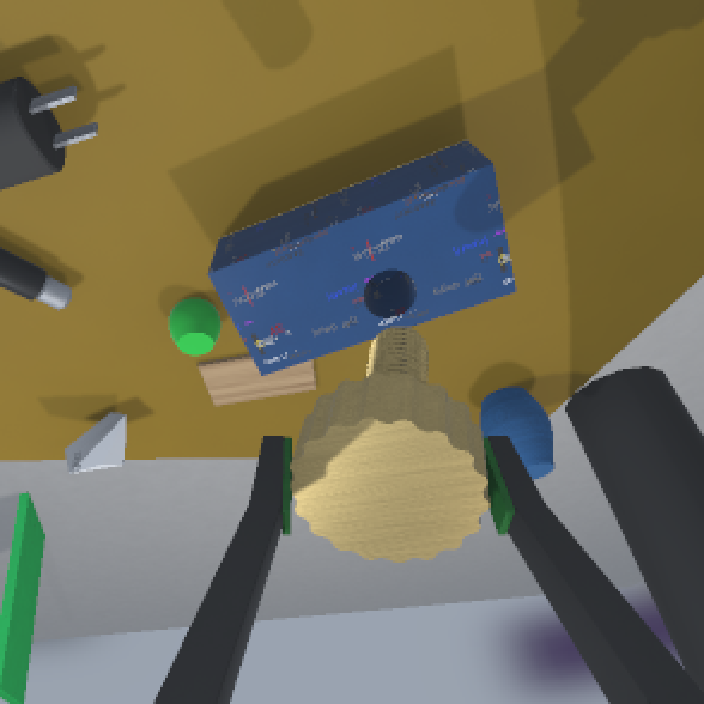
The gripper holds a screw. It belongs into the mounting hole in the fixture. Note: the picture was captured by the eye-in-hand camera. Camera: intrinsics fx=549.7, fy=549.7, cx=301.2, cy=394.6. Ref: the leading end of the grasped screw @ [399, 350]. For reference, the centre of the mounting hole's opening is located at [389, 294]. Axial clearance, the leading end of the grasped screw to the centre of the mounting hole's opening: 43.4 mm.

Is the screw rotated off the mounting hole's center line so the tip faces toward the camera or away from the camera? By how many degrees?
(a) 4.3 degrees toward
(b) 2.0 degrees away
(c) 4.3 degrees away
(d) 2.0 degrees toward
c
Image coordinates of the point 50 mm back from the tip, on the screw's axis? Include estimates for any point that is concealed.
[390, 444]
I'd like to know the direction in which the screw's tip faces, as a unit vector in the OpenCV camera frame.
[0.19, -0.57, 0.80]
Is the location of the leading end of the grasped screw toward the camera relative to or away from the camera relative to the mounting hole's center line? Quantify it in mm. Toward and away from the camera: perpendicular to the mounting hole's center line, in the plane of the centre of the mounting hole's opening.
toward, 1.0 mm
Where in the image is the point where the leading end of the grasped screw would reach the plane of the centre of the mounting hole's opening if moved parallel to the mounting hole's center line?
[383, 294]
